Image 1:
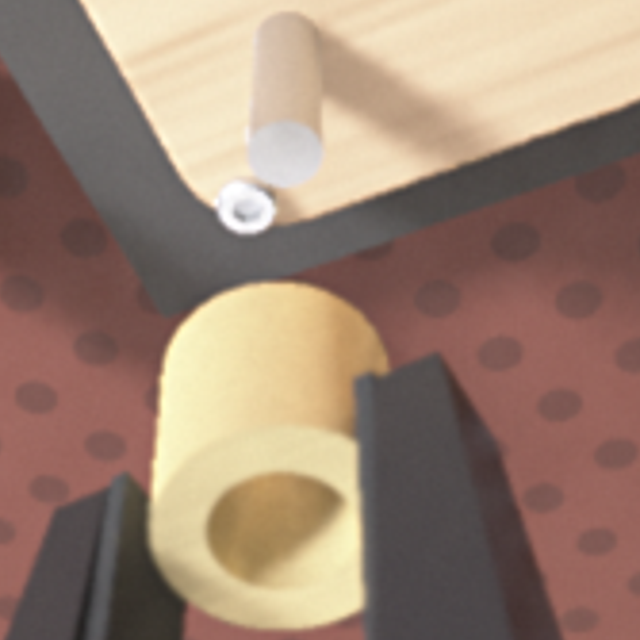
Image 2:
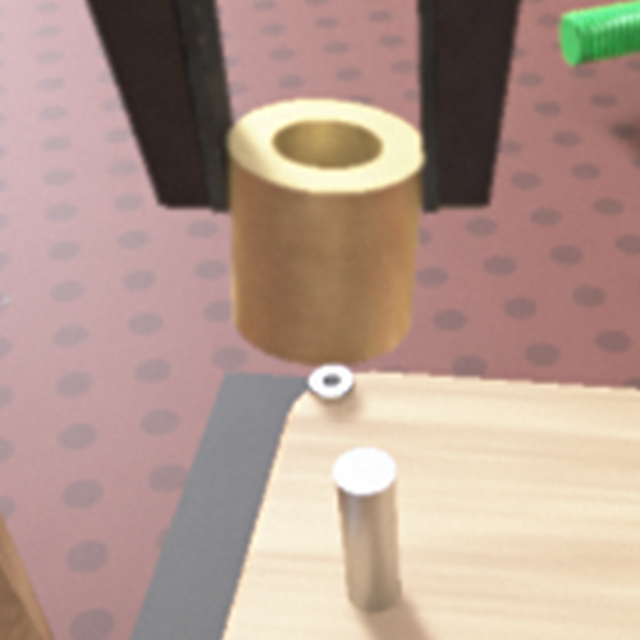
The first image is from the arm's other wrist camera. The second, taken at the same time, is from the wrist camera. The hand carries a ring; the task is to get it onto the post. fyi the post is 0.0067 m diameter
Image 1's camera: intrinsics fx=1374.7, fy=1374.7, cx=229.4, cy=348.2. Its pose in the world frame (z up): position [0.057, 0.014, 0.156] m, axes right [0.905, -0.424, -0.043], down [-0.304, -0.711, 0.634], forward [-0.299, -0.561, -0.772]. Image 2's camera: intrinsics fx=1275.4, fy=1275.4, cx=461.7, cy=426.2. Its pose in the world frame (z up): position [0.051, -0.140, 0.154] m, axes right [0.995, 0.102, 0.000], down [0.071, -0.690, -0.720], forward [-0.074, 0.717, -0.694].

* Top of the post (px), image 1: (284, 154)
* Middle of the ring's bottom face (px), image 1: (276, 378)
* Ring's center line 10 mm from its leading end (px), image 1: (278, 458)
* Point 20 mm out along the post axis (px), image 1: (281, 293)
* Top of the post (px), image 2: (364, 470)
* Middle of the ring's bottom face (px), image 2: (322, 316)
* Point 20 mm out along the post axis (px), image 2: (354, 330)
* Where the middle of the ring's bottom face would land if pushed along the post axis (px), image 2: (339, 494)
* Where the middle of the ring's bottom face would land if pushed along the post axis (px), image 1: (280, 197)
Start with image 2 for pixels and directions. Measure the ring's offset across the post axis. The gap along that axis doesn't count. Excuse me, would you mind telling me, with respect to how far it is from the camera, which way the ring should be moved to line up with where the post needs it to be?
Farther from the camera
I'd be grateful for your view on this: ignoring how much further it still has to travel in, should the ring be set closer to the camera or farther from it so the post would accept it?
farther
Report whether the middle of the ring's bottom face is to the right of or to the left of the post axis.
Left
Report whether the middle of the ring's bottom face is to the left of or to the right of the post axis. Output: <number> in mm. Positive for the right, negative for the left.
-3.0
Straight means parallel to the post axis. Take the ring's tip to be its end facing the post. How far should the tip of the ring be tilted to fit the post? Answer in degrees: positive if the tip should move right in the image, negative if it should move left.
+6°
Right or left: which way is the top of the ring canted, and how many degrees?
Right, 6 degrees
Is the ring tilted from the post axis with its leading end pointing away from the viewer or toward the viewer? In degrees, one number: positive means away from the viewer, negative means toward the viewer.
-5
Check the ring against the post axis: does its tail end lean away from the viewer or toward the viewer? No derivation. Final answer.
Away
